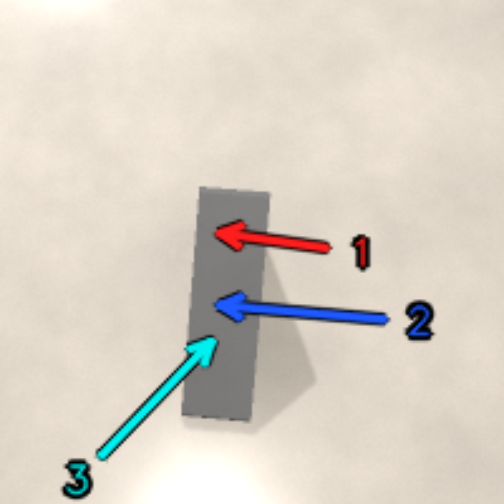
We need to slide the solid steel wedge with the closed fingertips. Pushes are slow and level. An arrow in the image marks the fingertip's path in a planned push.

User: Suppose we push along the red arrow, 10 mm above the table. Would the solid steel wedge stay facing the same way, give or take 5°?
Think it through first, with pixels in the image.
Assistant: The push goes from (326, 247) to (220, 233).
In the image, it goes mostly left.
The center of mass is at (227, 283).
The push's line passes above the center of mass.
Pushing left, above the center of mass, turns it counterclockwise.
Answer: No.
